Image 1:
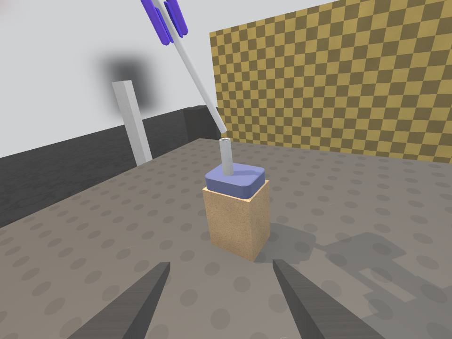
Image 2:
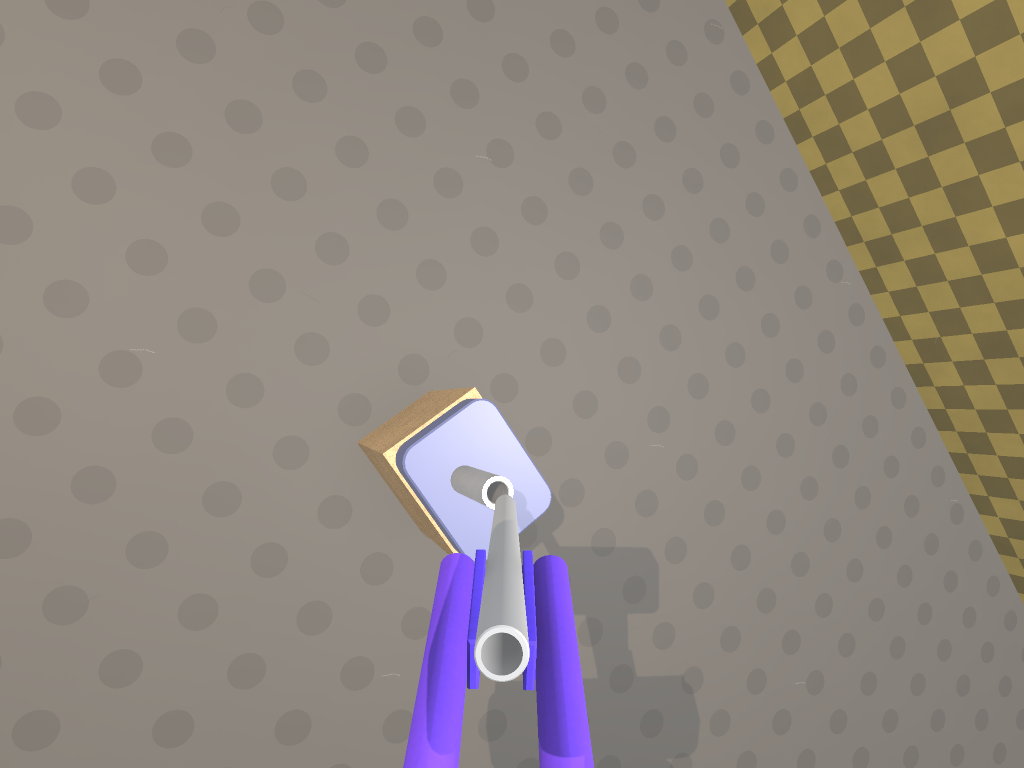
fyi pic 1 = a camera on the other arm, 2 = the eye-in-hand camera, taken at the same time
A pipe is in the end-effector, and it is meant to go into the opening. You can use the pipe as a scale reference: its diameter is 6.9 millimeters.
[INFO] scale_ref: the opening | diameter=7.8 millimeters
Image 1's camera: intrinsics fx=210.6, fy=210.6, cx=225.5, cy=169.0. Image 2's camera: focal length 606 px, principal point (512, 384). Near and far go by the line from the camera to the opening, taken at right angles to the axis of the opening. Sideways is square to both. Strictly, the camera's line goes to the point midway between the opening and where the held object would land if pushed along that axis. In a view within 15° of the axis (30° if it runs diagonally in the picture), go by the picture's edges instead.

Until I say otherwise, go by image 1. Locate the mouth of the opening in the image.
(224, 139)
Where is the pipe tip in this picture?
(224, 131)
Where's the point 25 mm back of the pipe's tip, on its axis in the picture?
(212, 109)
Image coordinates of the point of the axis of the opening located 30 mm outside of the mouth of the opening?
(221, 109)
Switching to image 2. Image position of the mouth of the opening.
(498, 492)
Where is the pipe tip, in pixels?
(505, 505)
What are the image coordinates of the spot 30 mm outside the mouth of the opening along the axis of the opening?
(532, 506)
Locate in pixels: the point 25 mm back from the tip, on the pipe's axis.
(505, 517)
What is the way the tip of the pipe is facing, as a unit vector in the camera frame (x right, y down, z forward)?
[-0.01, 0.06, 1.00]
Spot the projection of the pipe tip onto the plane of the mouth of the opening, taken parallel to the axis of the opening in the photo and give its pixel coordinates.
(496, 500)
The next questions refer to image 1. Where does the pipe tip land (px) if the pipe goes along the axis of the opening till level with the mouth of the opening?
(225, 140)
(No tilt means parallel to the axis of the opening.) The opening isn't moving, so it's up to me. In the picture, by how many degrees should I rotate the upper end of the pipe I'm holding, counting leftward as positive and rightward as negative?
-20°
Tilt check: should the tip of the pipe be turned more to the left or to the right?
left
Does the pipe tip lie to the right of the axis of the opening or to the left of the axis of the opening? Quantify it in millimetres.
0.2 mm right
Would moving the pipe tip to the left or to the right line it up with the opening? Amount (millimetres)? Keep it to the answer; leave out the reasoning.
0.2 mm left
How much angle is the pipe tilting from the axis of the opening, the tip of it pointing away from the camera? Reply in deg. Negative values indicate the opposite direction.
6
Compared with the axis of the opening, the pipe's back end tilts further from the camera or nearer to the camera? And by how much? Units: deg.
6° nearer
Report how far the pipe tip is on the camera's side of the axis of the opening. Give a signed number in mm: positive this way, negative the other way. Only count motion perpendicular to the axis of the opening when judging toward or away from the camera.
2.9
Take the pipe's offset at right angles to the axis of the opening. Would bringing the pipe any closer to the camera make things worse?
Yes
